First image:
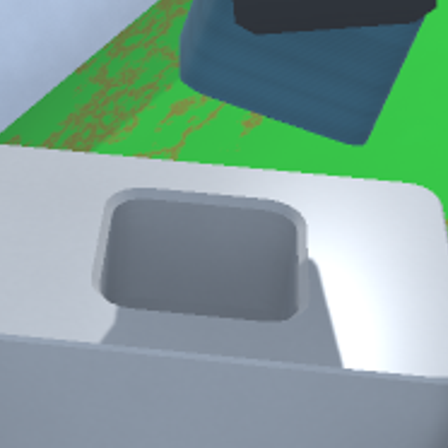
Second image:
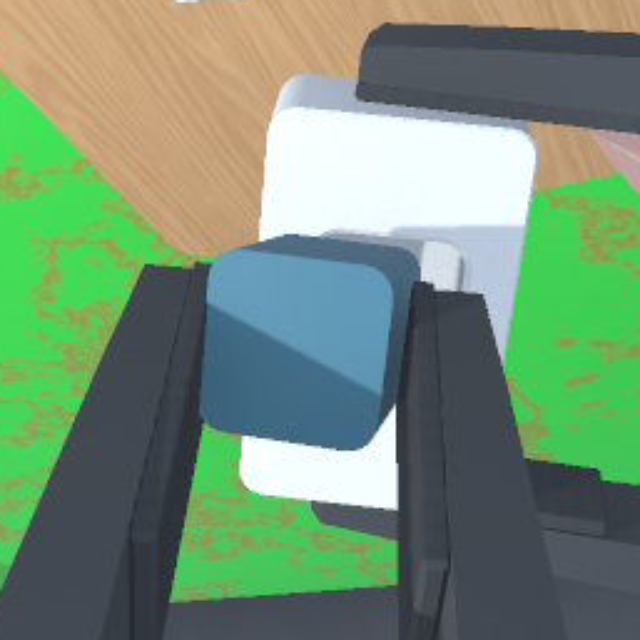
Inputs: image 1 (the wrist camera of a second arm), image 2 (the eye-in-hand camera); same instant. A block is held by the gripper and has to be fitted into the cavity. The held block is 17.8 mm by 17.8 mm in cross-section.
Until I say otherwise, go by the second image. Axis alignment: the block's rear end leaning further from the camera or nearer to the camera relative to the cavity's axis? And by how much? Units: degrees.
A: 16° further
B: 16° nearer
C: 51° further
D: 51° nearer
B

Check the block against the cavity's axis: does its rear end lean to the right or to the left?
Left

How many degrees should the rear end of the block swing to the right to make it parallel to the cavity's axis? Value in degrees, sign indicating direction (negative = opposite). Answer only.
8

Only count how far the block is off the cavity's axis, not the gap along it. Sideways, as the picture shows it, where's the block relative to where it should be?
Too far left

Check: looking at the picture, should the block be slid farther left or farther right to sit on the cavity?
Farther right

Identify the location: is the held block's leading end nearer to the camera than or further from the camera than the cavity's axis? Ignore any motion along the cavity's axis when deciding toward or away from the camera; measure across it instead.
Nearer
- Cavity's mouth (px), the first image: (202, 250)
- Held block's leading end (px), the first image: (269, 86)
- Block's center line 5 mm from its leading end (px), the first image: (290, 36)
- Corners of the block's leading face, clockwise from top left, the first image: (180, 26), (348, 85), (370, 152), (178, 86)
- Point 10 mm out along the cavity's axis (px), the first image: (212, 161)
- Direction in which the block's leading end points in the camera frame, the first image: [-0.32, 0.82, 0.47]
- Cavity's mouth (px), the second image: (383, 309)
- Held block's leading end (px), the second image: (336, 318)
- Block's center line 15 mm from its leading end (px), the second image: (311, 336)
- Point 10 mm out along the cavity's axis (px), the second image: (383, 342)
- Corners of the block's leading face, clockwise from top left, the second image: (268, 230), (424, 250), (405, 406), (252, 384)
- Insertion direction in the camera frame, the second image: [0.08, -0.40, 0.91]
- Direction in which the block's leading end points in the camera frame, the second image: [0.22, -0.13, 0.97]
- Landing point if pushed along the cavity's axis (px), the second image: (340, 270)
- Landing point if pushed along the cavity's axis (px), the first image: (251, 220)

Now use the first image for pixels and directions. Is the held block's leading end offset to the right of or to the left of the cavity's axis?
Right

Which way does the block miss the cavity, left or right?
right
